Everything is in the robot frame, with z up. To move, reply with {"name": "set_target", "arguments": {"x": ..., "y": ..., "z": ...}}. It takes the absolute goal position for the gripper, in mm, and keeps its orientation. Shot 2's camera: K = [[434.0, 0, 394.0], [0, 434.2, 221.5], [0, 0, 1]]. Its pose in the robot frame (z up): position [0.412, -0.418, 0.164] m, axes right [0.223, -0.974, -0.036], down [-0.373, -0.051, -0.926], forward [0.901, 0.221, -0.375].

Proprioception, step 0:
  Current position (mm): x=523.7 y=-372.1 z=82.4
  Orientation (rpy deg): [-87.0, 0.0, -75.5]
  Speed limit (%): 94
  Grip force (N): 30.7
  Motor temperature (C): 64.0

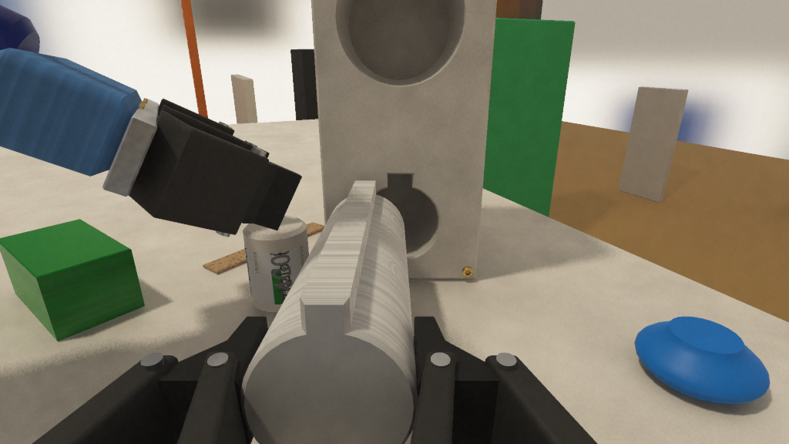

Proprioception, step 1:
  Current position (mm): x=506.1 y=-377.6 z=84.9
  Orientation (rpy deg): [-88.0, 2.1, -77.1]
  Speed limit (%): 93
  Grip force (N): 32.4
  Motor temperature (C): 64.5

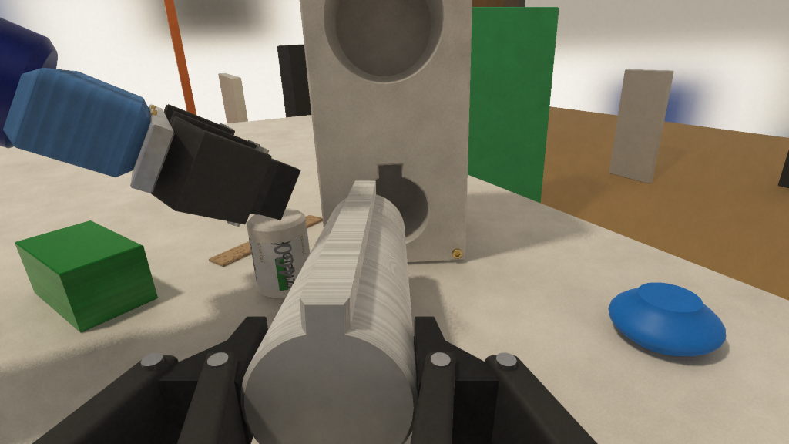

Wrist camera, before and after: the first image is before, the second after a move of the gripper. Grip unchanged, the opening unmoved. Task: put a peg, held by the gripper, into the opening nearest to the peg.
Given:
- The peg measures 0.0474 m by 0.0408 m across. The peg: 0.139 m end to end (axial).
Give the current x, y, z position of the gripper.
x=506.1 y=-377.6 z=84.9

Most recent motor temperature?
64.5 C

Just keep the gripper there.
{"name": "set_target", "arguments": {"x": 506.1, "y": -377.6, "z": 84.9}}

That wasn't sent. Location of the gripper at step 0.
x=523.7 y=-372.1 z=82.4
